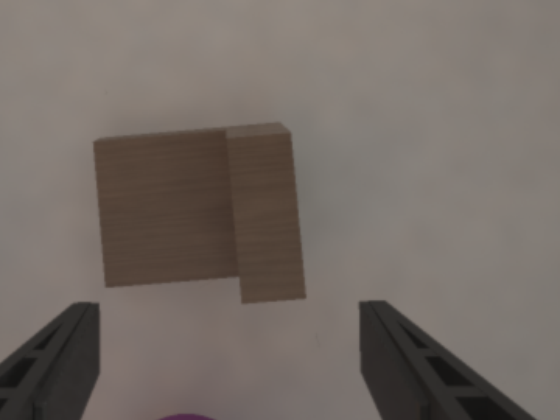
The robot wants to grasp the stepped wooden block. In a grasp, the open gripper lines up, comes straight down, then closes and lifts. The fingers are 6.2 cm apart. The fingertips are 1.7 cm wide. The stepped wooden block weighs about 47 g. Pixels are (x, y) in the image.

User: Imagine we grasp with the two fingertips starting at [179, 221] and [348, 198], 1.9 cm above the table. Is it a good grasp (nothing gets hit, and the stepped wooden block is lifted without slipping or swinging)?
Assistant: Yes
